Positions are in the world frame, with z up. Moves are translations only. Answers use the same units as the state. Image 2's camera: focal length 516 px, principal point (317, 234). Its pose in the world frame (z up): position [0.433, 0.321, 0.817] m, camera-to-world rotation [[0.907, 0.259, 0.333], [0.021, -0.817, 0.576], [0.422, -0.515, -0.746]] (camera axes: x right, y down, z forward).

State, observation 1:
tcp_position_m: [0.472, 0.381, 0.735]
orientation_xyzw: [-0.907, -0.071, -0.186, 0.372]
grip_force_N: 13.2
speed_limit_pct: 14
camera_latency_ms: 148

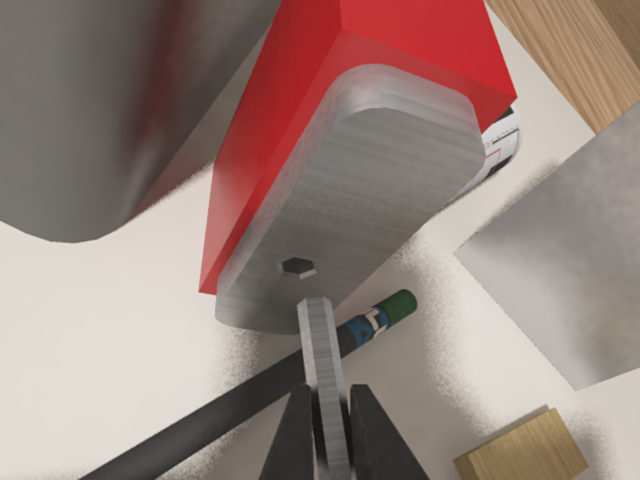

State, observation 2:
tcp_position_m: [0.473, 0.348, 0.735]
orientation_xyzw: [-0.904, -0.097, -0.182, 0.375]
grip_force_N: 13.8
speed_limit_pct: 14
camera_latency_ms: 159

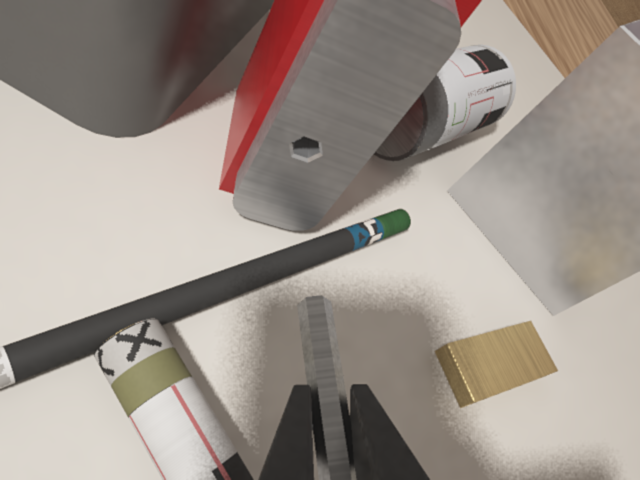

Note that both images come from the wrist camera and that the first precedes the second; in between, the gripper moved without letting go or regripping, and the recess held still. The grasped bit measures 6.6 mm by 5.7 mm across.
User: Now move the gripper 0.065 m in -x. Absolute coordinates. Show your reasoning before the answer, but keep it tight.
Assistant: Now at [0.473, 0.348, 0.735]
Move by [-0.065, 0.000, 0.000]
x: 0.473 - 0.065 = 0.408
y: 0.348 + 0.000 = 0.348
z: 0.735 + 0.000 = 0.735
Answer: [0.408, 0.348, 0.735]
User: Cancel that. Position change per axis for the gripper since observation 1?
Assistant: [0.001, -0.033, 0.000]
